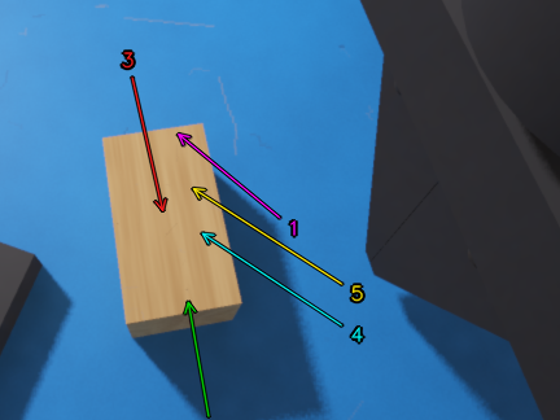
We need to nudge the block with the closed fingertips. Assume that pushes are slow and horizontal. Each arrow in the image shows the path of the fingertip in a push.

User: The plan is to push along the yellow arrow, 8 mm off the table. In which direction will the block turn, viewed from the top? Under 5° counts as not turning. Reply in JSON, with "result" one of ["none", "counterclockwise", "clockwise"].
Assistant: {"result": "counterclockwise"}
